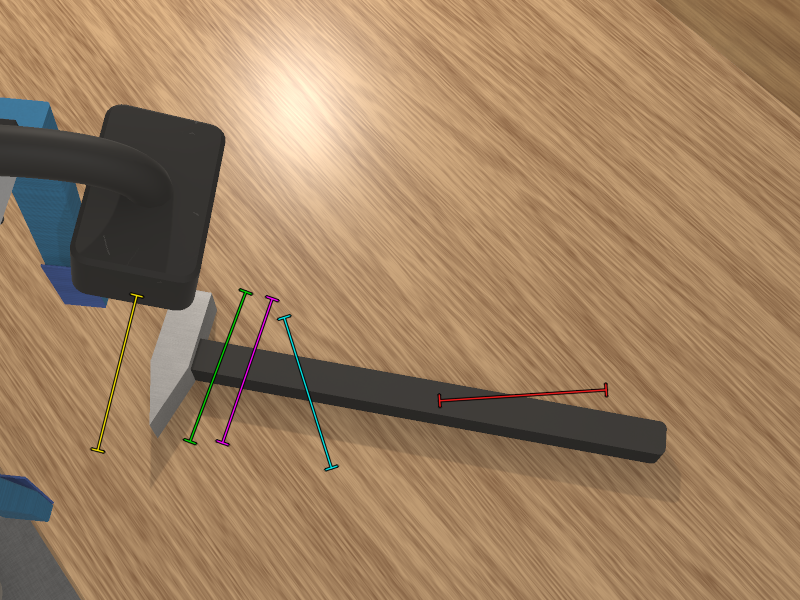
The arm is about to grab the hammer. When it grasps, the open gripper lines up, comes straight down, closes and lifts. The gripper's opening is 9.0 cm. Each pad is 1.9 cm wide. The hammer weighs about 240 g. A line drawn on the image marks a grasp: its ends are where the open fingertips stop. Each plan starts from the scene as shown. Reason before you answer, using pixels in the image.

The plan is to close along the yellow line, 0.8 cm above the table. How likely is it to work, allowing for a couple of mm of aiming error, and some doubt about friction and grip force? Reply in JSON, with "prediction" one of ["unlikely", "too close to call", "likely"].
Open fingertips: (97, 450) and (136, 295)
Way in: clear.
Between the pads: nothing. They close 1.0 cm to the side of it.
Answer: {"prediction": "unlikely"}

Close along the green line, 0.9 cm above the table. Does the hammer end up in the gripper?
Open fingertips: (189, 441) and (245, 291)
Way in: clear.
The fingers overlap it by 0.6 cm from their tips.
Width at the pads: 1.8 cm
Once gripped, the pads press on it head-on.
Weight: about 240 g
Center of mass: (222, 358), 0.2 cm horizontally from the middle of where it's gripped
The pads can hold that.
Answer: Yes.

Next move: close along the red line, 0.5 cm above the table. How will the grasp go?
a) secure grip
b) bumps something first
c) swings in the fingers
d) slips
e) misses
Open fingertips: (439, 400) and (606, 389)
Way in: a finger hits the hammer at (441, 411).
Answer: b
